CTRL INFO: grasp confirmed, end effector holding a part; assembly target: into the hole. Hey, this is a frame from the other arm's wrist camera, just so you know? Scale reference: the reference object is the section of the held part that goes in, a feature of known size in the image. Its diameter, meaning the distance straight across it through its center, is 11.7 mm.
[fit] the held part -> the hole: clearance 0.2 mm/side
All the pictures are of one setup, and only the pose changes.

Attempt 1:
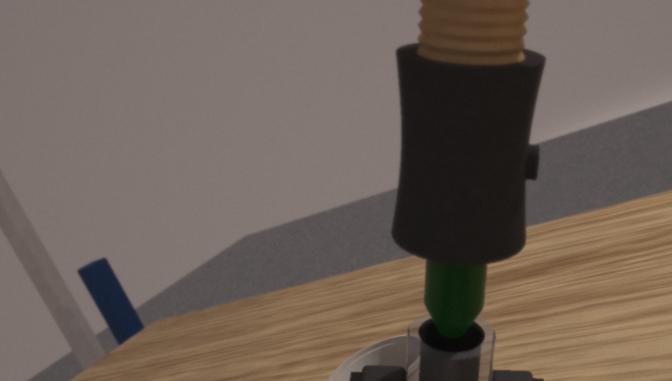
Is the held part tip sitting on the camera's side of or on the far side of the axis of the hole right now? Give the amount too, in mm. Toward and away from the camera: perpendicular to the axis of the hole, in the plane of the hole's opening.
0 mm

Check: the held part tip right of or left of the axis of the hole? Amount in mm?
0 mm
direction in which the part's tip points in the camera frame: [-0.04, 0.92, 0.39]

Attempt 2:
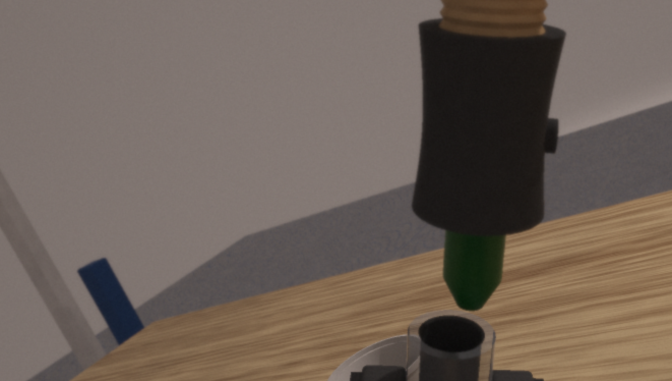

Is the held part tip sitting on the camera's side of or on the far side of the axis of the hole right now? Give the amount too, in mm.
far side, 4 mm

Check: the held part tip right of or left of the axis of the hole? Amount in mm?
right, 3 mm
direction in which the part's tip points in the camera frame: [-0.04, 0.92, 0.39]

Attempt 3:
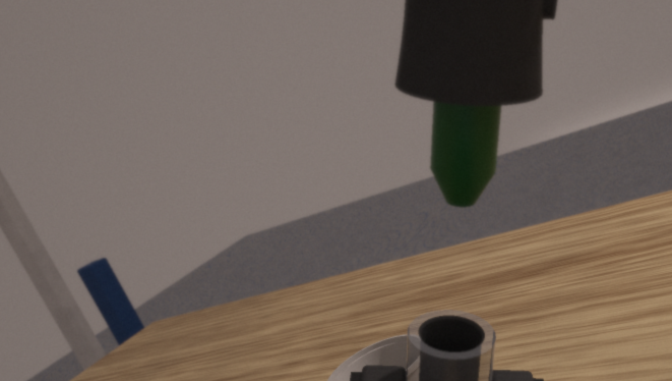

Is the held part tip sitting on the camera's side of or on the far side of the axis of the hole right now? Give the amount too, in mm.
0 mm

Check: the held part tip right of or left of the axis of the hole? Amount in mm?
0 mm
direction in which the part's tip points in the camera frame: [-0.04, 0.92, 0.39]

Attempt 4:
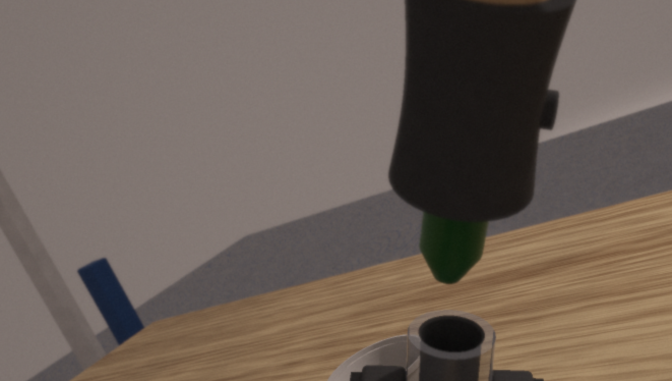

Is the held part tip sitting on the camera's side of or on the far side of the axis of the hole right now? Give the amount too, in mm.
camera's side, 2 mm

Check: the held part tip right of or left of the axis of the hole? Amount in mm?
left, 2 mm
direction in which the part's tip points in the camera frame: [-0.10, 0.82, 0.56]

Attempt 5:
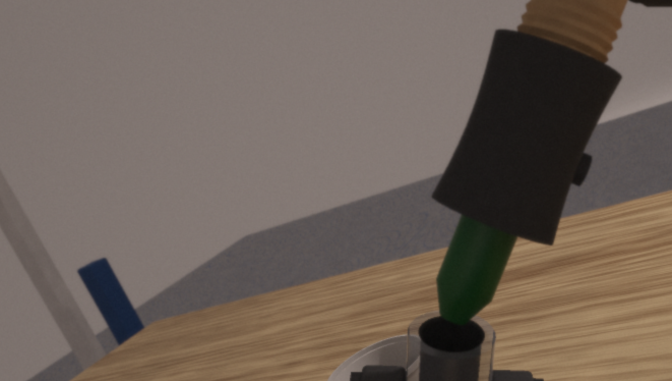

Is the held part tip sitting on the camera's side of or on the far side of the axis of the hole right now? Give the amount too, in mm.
0 mm

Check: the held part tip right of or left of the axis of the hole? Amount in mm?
0 mm
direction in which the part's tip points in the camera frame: [-0.36, 0.93, 0.13]

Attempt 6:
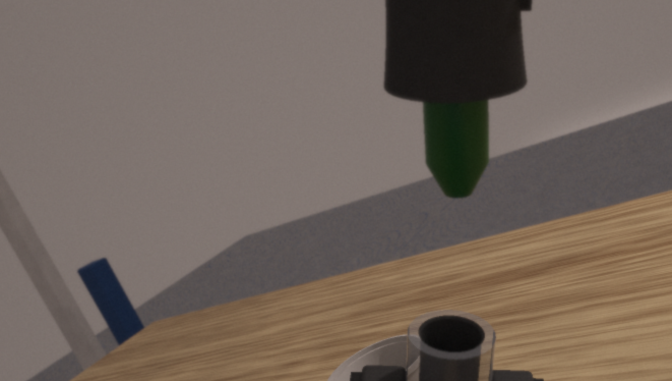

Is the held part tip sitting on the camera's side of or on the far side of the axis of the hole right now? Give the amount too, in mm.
far side, 5 mm

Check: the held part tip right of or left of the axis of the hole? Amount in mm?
left, 1 mm
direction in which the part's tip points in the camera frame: [0.05, 0.90, 0.43]

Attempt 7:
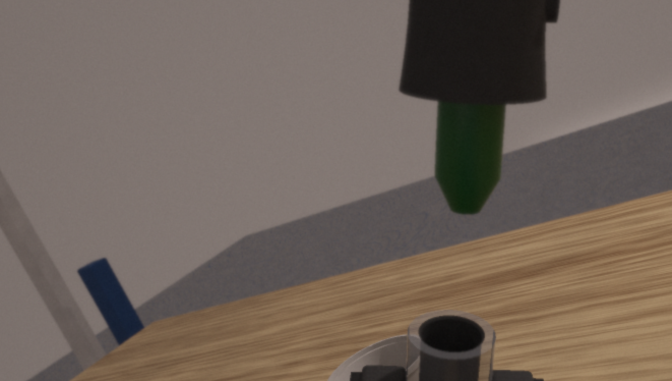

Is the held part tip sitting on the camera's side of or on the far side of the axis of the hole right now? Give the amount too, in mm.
camera's side, 2 mm

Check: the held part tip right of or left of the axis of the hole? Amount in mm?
right, 1 mm
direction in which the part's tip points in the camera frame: [-0.04, 0.95, 0.31]

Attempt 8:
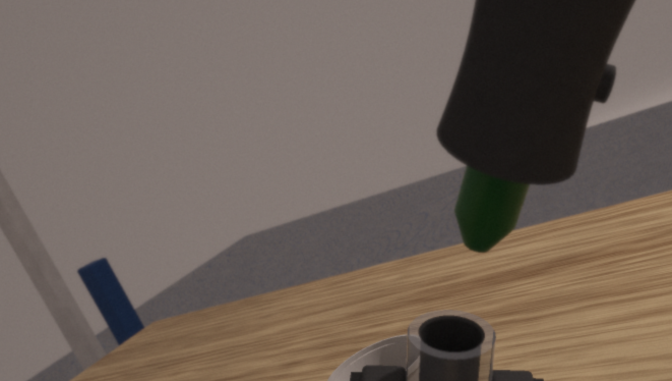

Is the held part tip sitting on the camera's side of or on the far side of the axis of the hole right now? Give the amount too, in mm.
far side, 2 mm

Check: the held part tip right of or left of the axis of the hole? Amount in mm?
right, 4 mm
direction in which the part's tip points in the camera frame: [-0.21, 0.83, 0.52]
